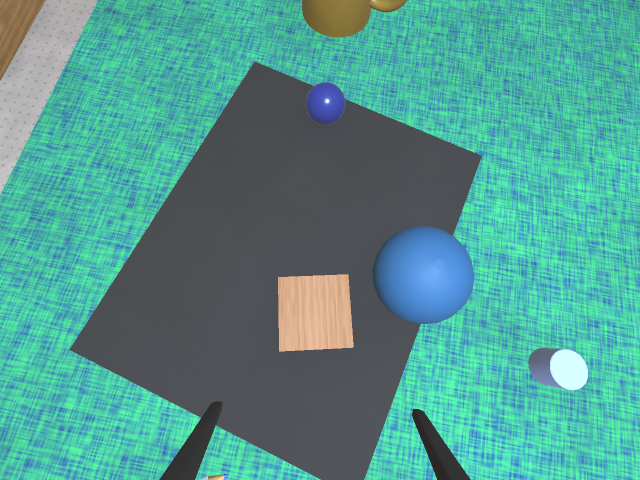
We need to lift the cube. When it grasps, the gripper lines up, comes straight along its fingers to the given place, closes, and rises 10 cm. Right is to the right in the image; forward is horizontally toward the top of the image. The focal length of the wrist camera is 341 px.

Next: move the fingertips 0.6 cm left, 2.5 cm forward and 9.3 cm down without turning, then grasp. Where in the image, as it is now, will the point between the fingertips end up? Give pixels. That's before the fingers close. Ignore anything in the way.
[304, 341]

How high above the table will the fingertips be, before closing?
3.8 cm

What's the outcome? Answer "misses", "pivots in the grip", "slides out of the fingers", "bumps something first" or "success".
success

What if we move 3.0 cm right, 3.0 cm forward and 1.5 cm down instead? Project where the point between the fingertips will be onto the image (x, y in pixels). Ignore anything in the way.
[381, 331]

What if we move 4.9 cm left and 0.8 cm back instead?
[189, 433]

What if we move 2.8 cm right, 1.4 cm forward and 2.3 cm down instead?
[376, 366]

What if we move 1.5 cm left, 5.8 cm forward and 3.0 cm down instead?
[287, 275]
